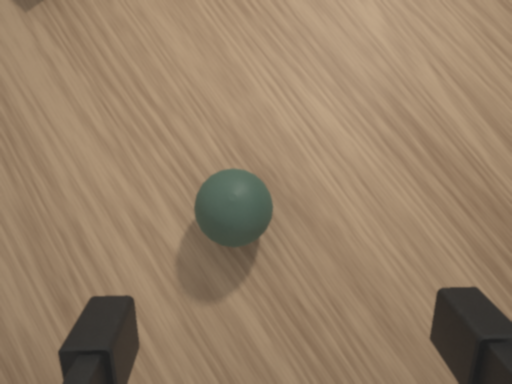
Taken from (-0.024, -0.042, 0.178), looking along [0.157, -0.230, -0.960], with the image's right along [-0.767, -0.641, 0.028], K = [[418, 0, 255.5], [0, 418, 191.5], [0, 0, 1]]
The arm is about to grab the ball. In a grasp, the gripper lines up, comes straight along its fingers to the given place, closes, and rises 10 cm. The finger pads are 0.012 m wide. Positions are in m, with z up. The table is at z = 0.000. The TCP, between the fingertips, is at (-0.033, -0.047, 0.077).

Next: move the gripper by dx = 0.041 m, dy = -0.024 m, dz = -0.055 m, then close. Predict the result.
It's held firmly, and lifts cleanly.
